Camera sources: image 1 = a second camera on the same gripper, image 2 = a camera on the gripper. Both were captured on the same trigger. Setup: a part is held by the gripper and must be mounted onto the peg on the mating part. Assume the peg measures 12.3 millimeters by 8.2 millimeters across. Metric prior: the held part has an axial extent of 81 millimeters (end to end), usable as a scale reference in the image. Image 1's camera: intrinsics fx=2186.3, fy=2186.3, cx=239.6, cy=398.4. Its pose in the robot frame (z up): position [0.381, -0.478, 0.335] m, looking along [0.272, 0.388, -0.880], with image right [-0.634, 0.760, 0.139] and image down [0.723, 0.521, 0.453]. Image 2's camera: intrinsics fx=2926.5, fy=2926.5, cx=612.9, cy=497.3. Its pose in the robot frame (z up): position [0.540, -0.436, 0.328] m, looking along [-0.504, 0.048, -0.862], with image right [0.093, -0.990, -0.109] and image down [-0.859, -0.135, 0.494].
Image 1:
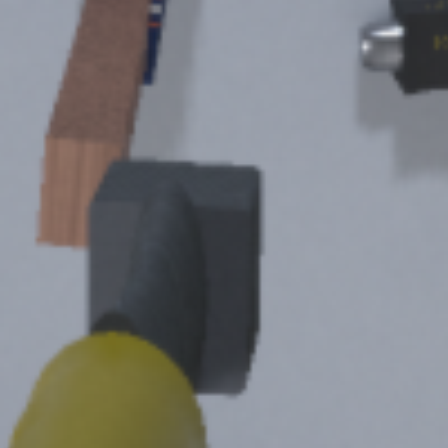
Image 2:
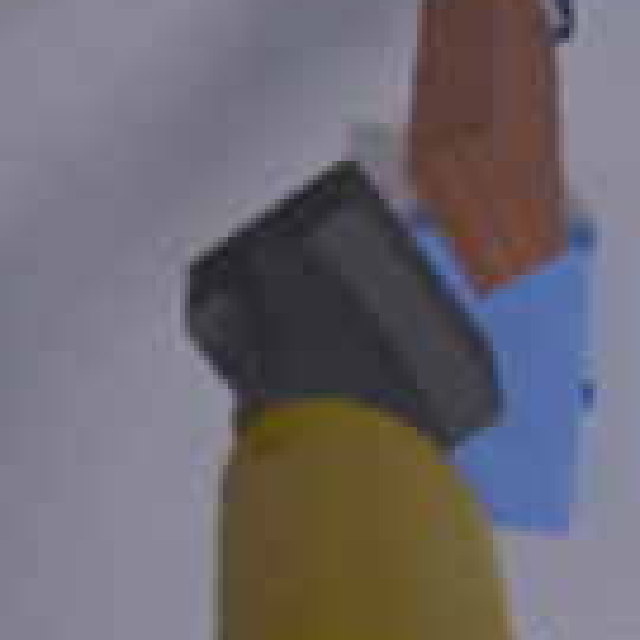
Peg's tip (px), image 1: (78, 195)
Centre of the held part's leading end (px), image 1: (184, 252)
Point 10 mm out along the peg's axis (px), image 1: (70, 229)
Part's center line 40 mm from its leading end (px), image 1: (124, 420)
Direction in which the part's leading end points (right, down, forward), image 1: [0.11, -0.43, 0.90]
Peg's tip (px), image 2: (485, 214)
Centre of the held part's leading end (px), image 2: (341, 310)
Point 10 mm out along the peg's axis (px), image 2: (484, 259)
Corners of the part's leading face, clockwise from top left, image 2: (181, 266), (351, 151), (498, 352), (332, 462)
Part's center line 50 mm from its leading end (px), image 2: (363, 575)
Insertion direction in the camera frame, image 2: [-0.03, -0.43, 0.90]
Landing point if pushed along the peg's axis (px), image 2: (347, 267)
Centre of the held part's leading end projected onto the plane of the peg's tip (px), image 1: (188, 219)
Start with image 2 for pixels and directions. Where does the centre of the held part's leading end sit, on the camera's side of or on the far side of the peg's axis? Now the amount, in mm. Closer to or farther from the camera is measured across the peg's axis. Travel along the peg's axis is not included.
Far side, 6 mm
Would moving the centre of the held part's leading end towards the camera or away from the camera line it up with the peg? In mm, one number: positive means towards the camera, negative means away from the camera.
+6
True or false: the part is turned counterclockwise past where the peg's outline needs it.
True
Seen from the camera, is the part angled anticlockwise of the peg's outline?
Yes
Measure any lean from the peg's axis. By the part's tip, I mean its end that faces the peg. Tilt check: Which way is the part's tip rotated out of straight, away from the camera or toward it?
The tip is rotated 3° away from the camera.
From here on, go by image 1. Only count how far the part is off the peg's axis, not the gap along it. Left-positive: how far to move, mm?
12 mm
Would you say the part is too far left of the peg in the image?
No
